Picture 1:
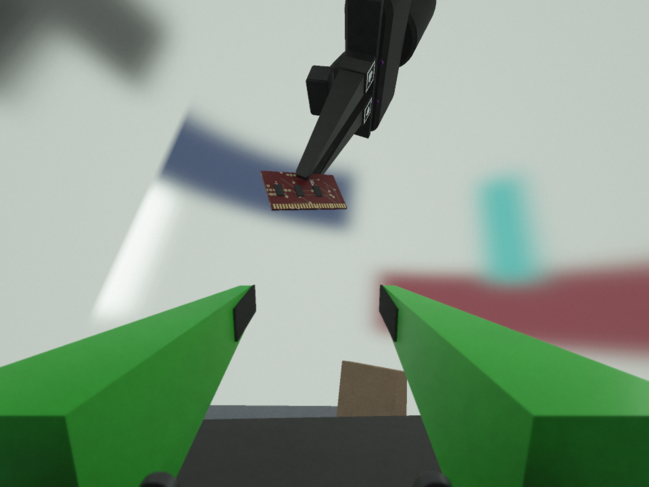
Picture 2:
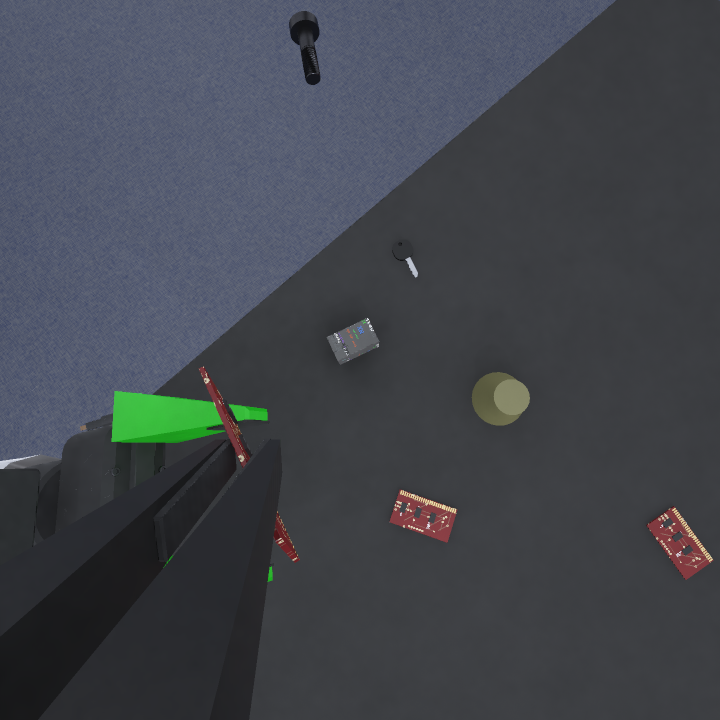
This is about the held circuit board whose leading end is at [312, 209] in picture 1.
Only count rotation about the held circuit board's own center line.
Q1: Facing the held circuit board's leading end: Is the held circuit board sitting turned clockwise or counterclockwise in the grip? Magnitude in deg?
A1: 31 degrees clockwise

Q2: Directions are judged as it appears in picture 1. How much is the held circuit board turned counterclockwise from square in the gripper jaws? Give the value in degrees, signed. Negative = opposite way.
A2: -31
